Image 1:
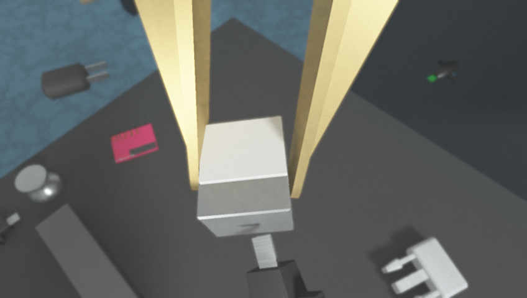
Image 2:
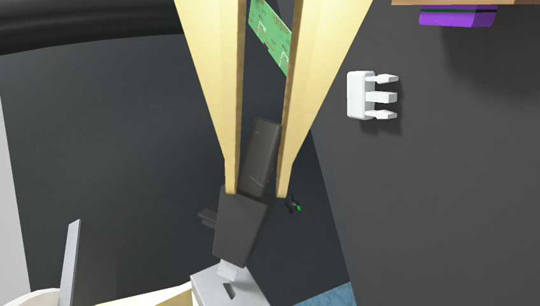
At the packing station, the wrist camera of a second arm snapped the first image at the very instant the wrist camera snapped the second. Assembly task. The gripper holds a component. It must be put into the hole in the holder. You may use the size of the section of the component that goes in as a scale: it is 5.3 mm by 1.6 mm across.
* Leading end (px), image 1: (262, 235)
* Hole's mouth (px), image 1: (249, 225)
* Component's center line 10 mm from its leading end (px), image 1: (274, 281)
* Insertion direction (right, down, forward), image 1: [-0.06, -0.87, 0.49]
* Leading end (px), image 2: (226, 276)
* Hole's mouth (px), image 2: (229, 290)
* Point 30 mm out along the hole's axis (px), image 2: (230, 212)
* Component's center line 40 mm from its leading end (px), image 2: (264, 142)
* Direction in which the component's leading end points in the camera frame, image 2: [-0.27, 0.93, 0.24]
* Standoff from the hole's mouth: 3 mm
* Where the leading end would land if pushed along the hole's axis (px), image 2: (226, 282)
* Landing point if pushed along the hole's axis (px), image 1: (261, 224)

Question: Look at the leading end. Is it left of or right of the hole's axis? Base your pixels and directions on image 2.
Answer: Left

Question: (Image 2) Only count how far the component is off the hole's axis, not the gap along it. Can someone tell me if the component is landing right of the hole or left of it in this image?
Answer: It's landing left of it.

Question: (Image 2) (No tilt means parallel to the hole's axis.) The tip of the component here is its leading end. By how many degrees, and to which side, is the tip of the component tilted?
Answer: 13.4° to the left

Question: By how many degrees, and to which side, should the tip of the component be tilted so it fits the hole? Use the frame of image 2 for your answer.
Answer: 13.4° to the right

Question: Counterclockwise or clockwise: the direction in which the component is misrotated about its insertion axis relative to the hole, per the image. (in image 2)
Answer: counterclockwise

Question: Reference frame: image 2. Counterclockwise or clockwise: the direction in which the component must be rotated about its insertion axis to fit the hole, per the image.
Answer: clockwise

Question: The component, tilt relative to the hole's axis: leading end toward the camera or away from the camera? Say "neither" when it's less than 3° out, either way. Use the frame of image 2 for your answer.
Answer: Toward

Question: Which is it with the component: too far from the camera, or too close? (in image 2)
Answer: Too far from the camera, 3 mm.

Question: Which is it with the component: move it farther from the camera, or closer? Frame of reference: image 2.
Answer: Move it closer to the camera, 3 mm.

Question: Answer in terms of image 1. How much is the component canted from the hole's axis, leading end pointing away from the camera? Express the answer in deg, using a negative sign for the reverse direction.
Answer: -19.0

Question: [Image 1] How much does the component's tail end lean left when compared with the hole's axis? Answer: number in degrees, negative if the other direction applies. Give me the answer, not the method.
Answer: -12.9
